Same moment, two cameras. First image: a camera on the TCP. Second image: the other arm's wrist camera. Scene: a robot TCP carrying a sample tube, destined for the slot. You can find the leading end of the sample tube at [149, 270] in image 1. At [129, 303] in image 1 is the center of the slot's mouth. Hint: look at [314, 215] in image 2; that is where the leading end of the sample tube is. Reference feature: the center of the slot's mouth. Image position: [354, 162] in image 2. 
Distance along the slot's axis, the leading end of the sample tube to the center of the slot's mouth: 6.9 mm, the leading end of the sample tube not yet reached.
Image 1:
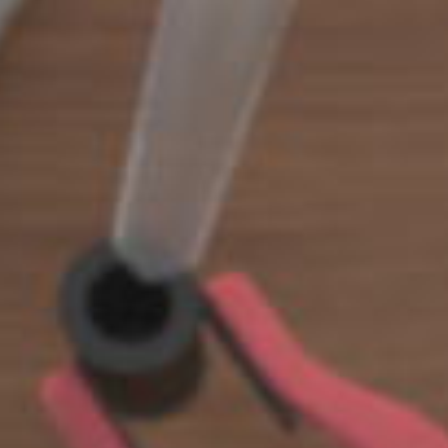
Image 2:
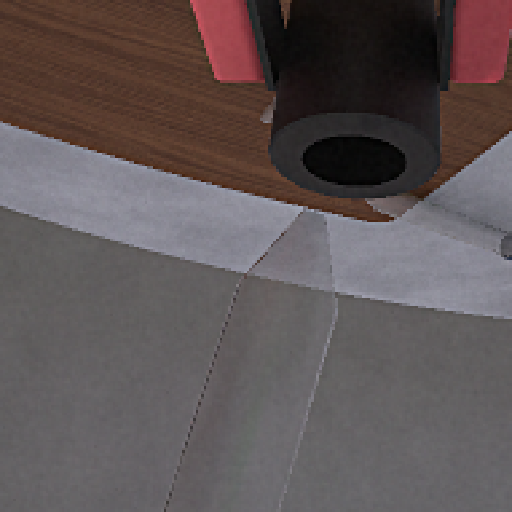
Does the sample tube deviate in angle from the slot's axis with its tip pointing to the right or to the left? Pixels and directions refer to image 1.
Left

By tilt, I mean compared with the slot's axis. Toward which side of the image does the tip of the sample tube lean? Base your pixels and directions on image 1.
Left
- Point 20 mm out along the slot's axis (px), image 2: [346, 315]

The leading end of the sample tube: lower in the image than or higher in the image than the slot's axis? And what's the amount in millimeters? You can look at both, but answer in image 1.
Higher, 4 mm

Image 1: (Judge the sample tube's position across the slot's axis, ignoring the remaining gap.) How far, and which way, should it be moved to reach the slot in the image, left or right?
3 mm left

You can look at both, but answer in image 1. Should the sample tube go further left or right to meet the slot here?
left
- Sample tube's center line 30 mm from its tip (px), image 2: [240, 450]
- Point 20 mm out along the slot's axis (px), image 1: [121, 270]
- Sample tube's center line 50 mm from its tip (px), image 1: [204, 76]
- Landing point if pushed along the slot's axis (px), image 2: [318, 166]
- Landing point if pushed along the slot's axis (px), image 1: [151, 281]

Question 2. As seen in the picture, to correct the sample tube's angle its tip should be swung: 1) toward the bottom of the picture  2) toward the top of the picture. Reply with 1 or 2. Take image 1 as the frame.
2
